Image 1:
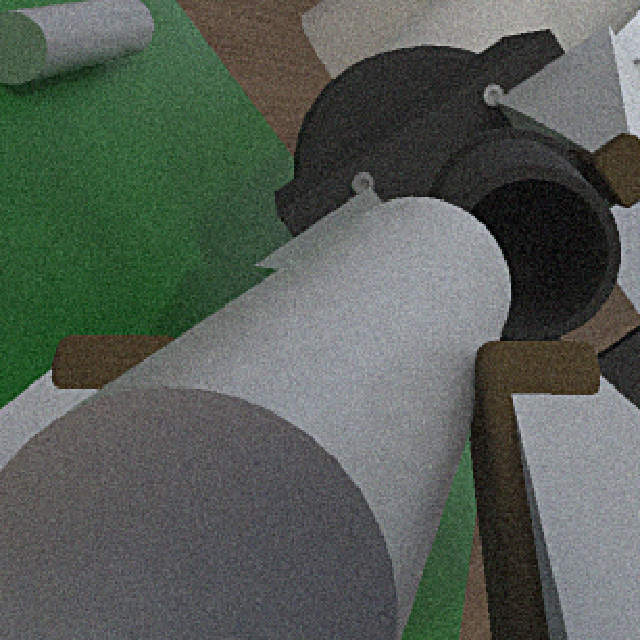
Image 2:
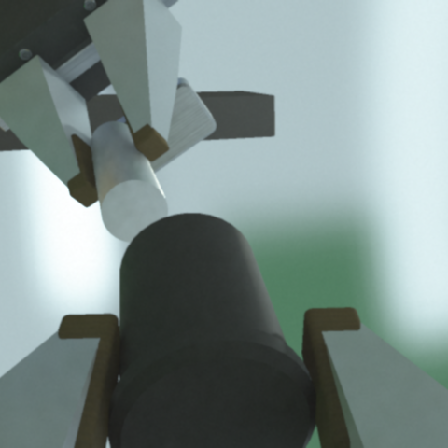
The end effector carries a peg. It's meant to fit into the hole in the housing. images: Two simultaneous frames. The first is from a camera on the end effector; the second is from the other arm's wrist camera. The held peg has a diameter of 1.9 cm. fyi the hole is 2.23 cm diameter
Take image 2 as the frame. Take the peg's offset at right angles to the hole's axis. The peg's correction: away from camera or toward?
Toward the camera.

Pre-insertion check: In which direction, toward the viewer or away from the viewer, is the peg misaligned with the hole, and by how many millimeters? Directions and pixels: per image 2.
Away from the viewer, 16 mm

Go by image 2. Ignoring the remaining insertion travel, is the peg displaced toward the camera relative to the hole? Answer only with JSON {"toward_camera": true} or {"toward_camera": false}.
{"toward_camera": false}

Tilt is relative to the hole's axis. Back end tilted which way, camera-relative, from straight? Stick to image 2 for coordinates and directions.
Away from the camera.

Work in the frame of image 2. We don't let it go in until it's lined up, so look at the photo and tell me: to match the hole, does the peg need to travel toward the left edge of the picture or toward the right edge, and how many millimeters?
Toward the right edge, 11 mm

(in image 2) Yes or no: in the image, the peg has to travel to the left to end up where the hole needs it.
No

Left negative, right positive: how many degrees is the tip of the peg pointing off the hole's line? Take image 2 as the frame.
5°
